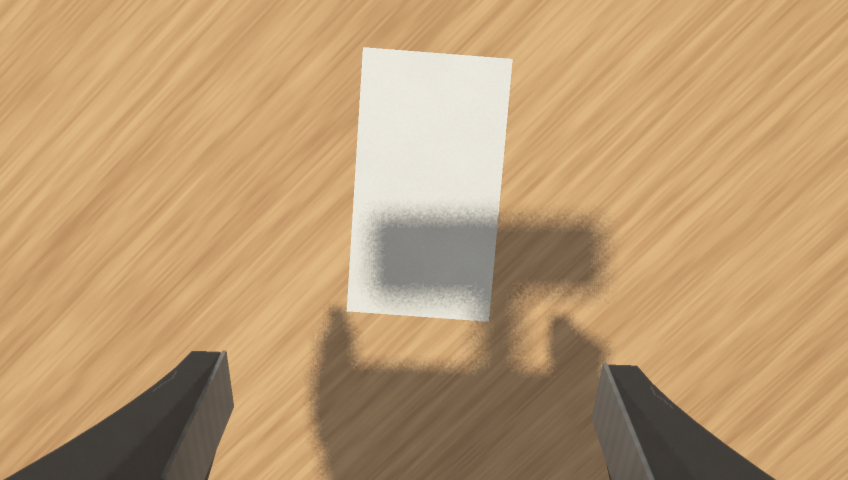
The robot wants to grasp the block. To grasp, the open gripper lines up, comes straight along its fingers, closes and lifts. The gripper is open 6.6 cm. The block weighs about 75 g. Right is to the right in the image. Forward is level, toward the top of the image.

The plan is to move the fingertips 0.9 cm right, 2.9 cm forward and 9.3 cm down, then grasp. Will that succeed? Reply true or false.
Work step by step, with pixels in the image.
Open fingertips: (343, 193) and (546, 200)
Their height above the table: 0.6 cm
Way in: clear.
The fingers overlap it by 2.3 cm from their tips.
Width at the pads: 4.2 cm
Once gripped, the pads press on it head-on.
Weight: about 75 g
Center of mass: (427, 186)
The pads can hold that.
Answer: true
